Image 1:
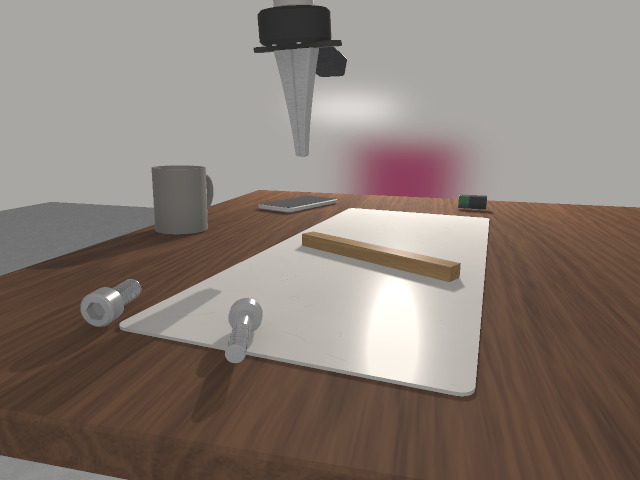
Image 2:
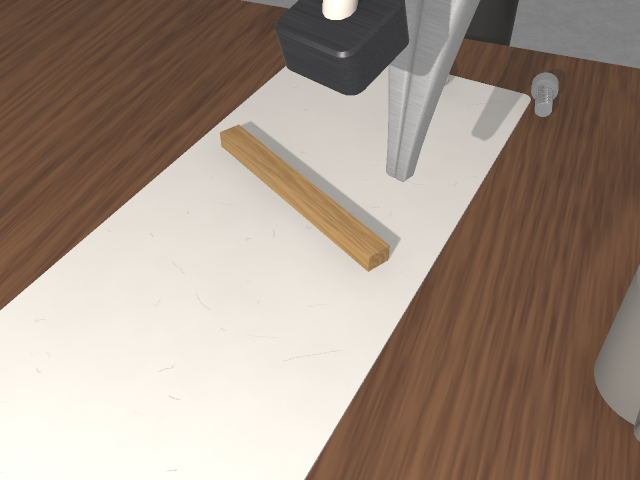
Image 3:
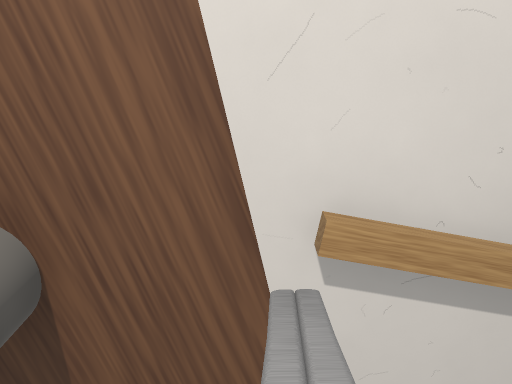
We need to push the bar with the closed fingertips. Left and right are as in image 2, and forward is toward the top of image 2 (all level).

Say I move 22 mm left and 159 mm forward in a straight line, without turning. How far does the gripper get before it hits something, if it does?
All the way
